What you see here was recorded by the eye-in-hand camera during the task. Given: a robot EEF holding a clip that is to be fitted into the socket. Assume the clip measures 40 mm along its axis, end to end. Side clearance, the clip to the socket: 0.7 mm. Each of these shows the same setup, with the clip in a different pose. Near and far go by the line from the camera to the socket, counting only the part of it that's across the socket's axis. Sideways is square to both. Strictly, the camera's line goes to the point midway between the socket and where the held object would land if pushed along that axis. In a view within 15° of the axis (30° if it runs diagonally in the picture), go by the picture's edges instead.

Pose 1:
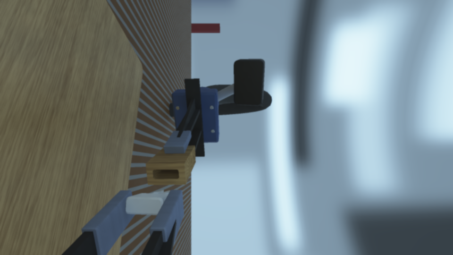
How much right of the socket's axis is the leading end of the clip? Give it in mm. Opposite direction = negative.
+11.4
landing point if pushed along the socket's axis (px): (172, 192)

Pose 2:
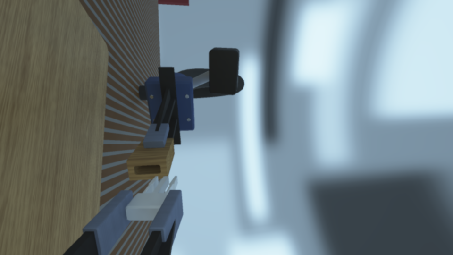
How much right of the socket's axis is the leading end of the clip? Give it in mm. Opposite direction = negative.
+15.6
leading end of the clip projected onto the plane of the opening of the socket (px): (168, 173)

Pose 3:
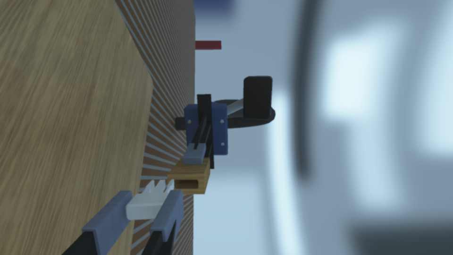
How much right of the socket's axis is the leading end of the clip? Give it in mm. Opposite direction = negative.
-15.3
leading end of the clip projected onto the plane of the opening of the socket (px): (166, 179)

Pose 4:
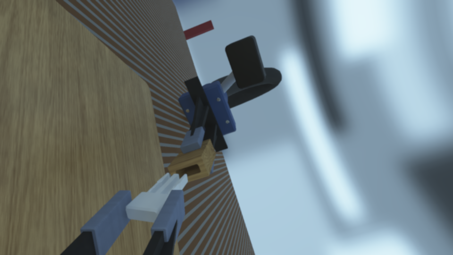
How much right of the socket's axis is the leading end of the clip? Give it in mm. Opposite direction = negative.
-4.7
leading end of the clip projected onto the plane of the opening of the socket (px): (181, 171)
